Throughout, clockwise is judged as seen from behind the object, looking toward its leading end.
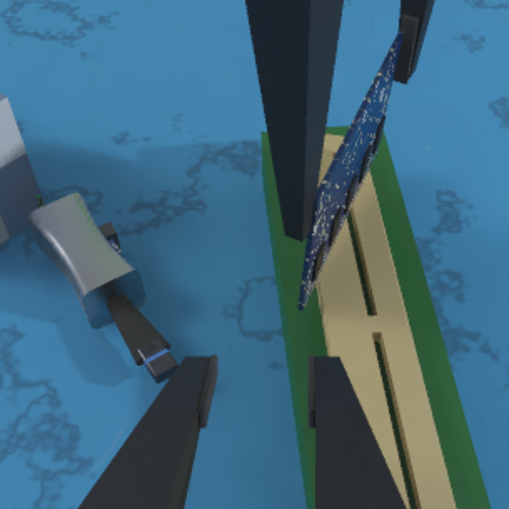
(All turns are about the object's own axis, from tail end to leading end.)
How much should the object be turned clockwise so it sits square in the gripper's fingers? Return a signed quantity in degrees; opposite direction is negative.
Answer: 5
